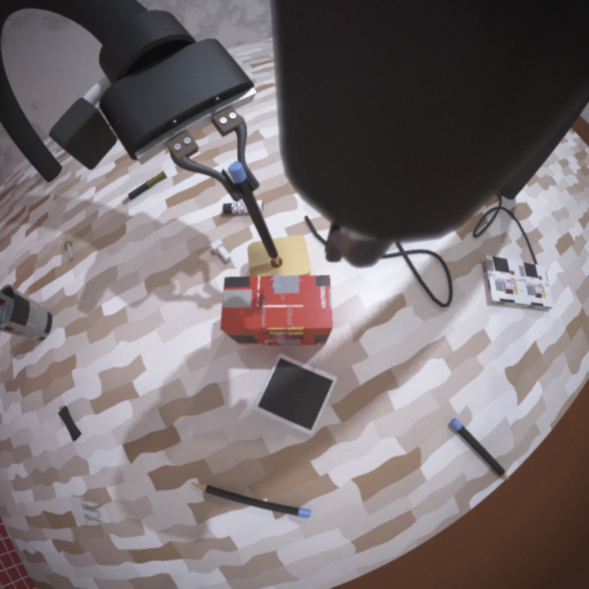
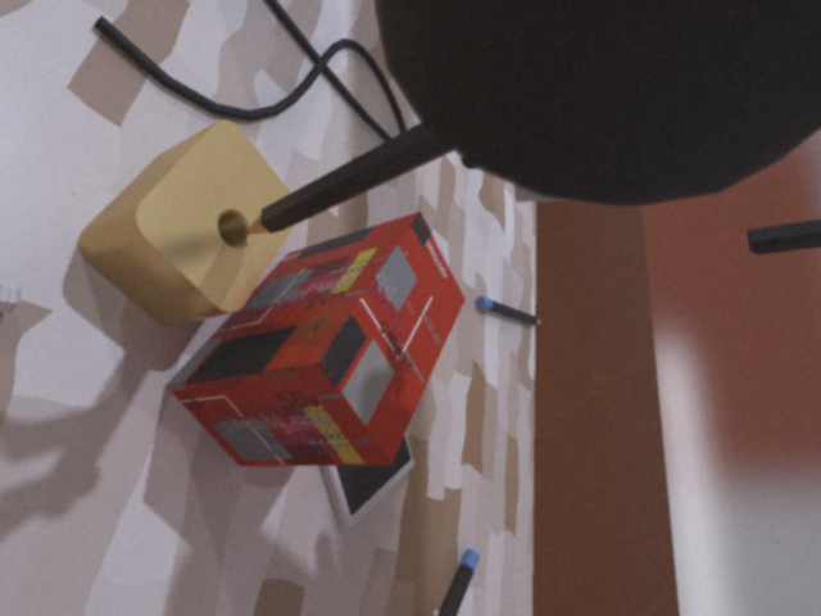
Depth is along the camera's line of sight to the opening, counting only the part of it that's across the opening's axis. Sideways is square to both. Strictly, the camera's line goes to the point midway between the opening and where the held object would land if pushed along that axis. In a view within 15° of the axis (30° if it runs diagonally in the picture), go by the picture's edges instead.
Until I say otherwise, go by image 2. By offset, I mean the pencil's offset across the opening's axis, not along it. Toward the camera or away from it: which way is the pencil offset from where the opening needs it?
Away
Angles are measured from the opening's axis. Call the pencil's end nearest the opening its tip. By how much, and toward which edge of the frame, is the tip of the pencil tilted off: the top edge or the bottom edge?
3.7° toward the bottom edge
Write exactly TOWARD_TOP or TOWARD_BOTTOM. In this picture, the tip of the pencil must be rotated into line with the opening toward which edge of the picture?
TOWARD_TOP
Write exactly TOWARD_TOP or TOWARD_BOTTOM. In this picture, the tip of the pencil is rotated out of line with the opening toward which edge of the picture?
TOWARD_BOTTOM
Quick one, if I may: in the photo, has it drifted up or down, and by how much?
Down, 2.5 mm
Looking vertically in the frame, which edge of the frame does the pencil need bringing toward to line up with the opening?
The top edge
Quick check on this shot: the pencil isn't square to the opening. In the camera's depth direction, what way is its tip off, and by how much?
Away from the camera, 10.6°
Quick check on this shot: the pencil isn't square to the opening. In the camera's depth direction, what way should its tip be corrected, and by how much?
Toward the camera, 10.6°
